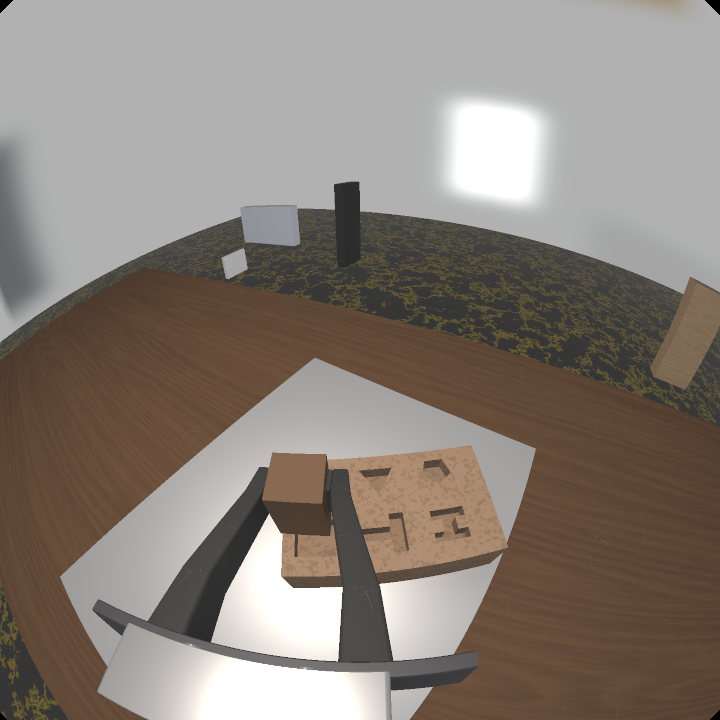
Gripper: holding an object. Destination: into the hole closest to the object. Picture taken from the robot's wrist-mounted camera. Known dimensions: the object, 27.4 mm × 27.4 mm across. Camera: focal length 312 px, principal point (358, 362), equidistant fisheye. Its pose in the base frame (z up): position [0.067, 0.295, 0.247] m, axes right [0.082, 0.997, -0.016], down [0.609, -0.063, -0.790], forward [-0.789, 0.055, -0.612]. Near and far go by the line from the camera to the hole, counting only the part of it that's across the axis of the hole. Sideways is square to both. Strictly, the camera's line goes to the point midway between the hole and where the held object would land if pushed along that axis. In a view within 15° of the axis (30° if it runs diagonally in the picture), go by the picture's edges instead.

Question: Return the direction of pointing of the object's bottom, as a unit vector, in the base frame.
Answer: [0.01, 0.00, -1.00]
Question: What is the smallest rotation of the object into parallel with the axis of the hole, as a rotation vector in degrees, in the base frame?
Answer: [0, 1, 0]
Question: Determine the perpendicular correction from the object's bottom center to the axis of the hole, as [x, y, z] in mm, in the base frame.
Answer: [0.0, -1.2, 0.0]
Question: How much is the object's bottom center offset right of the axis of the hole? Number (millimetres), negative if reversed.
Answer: 1
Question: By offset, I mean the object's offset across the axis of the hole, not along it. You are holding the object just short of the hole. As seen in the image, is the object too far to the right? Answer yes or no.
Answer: Yes
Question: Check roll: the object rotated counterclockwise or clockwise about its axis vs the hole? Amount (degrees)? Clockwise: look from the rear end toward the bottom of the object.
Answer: clockwise, 5°
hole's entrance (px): (315, 538)
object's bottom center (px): (307, 513)
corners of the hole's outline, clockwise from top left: (295, 520), (334, 519), (336, 556), (294, 557)
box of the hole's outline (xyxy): [294, 519, 336, 557]
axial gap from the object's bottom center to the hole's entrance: 42 mm
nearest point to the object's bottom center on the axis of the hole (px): (305, 513)
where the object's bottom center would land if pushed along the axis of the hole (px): (316, 538)
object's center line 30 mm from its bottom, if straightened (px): (298, 488)
